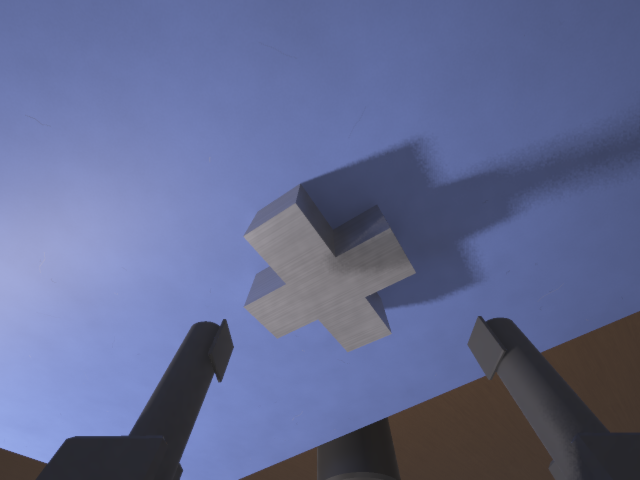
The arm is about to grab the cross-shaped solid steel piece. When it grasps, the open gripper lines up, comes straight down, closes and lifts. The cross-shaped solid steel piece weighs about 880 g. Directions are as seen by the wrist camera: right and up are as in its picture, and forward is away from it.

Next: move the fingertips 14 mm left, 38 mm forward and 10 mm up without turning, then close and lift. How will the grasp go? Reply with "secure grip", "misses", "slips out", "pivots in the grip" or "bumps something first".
secure grip

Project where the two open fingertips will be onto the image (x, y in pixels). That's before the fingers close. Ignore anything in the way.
[230, 288] and [403, 286]
